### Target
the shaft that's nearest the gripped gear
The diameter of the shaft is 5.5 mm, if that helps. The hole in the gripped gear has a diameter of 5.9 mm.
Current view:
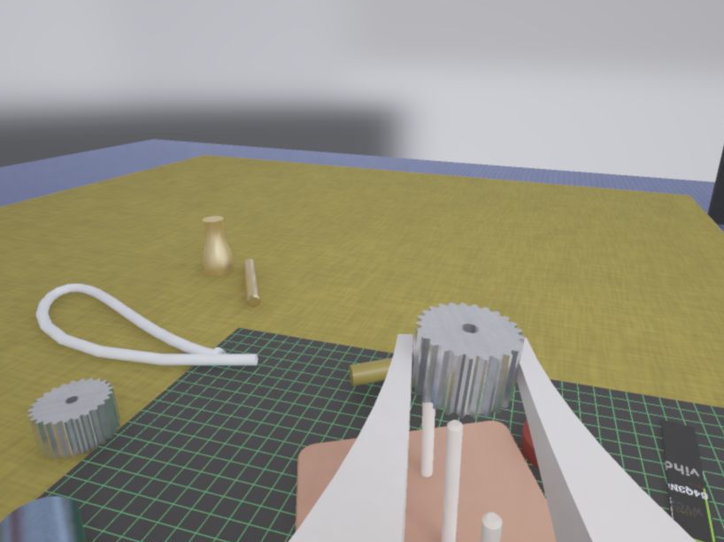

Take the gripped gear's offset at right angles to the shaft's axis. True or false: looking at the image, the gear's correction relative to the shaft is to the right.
False

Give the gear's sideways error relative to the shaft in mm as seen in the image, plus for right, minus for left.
+1 mm

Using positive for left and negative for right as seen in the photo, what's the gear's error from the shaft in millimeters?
-1 mm

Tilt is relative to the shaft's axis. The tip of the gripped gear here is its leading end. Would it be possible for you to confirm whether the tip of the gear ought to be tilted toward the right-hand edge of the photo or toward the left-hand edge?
It ought to be tilted toward the right-hand edge.

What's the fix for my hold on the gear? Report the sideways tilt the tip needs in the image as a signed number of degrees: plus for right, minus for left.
5°

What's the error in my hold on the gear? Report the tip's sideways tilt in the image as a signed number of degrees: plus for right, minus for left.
-5°
